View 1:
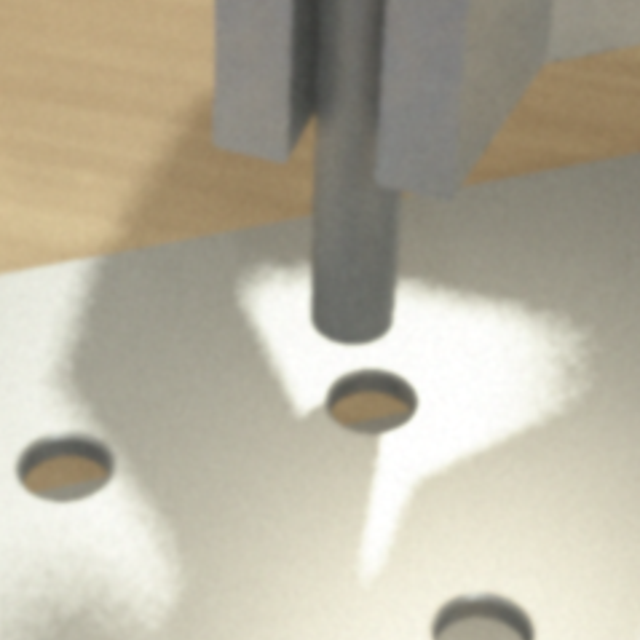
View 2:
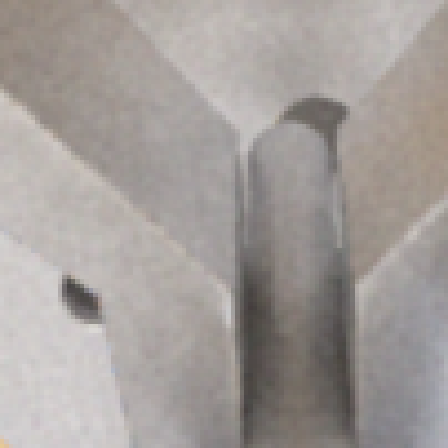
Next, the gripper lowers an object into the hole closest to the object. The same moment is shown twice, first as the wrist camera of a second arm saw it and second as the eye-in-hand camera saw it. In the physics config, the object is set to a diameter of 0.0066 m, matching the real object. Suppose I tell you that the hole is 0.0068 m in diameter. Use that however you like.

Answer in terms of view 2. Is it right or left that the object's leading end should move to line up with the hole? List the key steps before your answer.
Tip at (289, 159), hole at (316, 137)
Gap along the axis ≈ 6.9 mm
Pushed straight in, it lands at (288, 123)
Its miss has a component of 27.3 px left
Scale that way ≈ 11.84 px/mm
Offset = 27.3 / 11.84 = 2.3 mm
=> right
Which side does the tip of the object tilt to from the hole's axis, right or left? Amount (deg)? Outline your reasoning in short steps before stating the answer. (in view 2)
Tip at (289, 159)
30 mm back along its center line: (296, 362)
If it were straight, that would be at (296, 362)
The difference has a component of 0.0 px right
At about 15.51 px/mm, that's 0.0 / 15.51 = 0.0 mm
Its tail end leans asin(0.0 / 30) = 0° that way
=> 0°
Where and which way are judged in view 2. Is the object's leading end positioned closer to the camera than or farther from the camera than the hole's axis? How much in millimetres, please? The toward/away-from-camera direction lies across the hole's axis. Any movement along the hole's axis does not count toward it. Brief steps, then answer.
View 2: tip at (289, 159), hole at (316, 137)
View 1: tip at (352, 317), hole at (372, 400)
Let g be the gap along the axis, d the offset away from view 2's camera, and s the offset to the right in view 2
s ≈ -2.3 mm
In view 2 it looks 1.6 mm out along the axis: 0.42 g + 0.91 d + 0.02 s = 1.6
In view 1 it looks 6.3 mm out along the axis: 0.71 g - 0.68 d - 0.18 s = 6.3
Solving: g = 7.0 mm, d = -1.4 mm
=> closer, 1.4 mm
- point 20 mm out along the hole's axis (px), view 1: (382, 205)
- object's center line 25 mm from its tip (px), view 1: (363, 57)
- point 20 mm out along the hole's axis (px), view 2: (324, 252)
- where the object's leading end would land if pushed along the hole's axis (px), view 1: (349, 381)
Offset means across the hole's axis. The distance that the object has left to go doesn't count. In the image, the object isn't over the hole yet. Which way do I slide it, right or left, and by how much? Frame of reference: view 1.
Right, 1.9 mm
